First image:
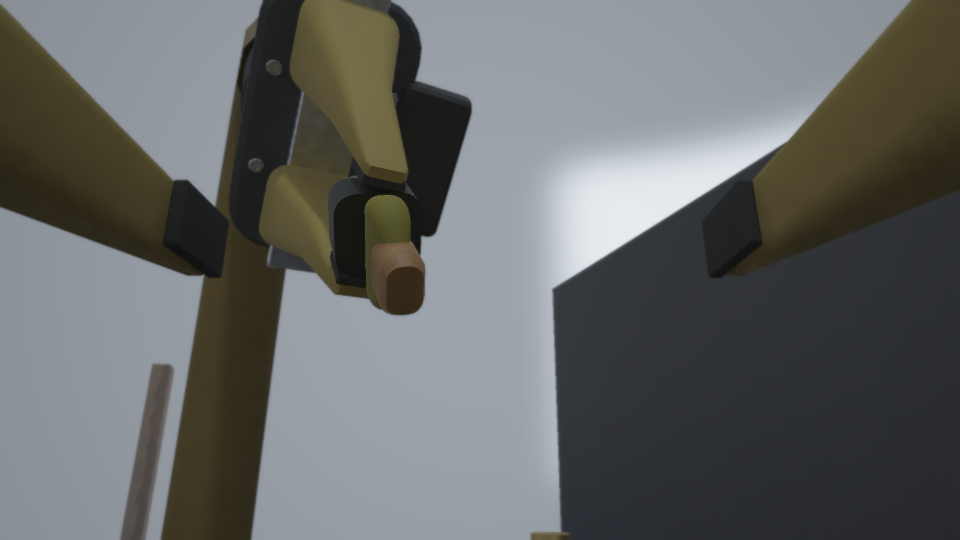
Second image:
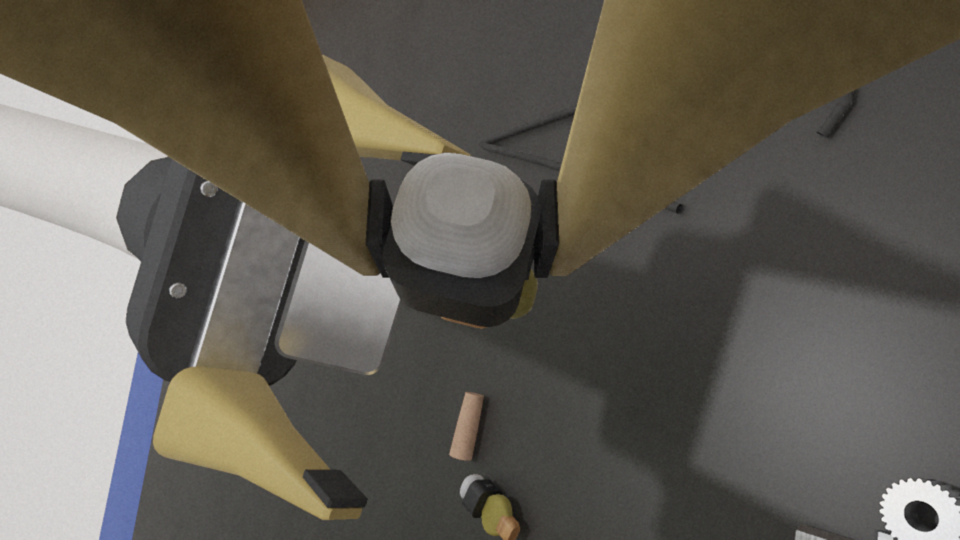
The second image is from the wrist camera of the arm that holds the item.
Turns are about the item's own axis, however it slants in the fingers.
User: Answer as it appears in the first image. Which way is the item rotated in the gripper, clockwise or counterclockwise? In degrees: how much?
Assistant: 14.4° counterclockwise
